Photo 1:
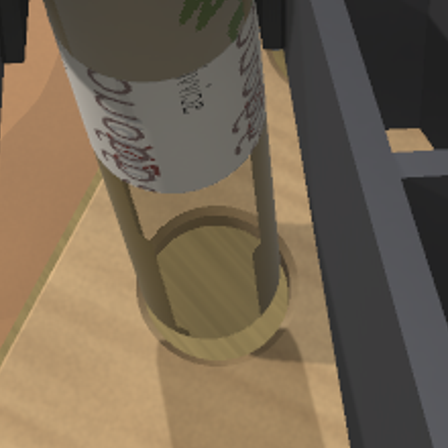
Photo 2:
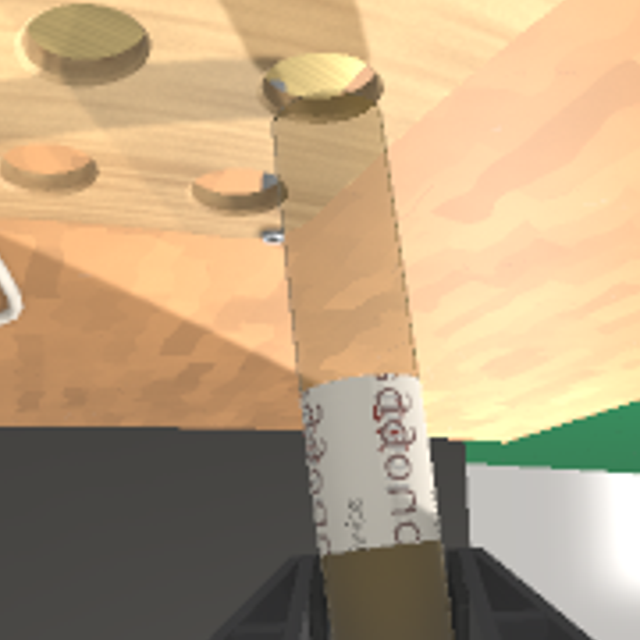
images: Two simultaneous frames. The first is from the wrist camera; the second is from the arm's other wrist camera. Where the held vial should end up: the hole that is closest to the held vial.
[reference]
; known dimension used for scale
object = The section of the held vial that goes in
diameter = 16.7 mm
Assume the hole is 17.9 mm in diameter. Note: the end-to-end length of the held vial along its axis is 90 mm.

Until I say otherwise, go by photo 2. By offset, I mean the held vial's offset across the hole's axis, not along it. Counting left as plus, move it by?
1.0 mm
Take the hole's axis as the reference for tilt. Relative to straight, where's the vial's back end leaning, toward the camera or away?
It's leaning away from the camera.
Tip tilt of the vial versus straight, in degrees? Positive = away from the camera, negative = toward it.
-3°
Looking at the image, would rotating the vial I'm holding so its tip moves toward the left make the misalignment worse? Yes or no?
Yes
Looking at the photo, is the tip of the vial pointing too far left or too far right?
It's pointing too far left.
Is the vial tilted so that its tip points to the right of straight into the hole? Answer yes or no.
no
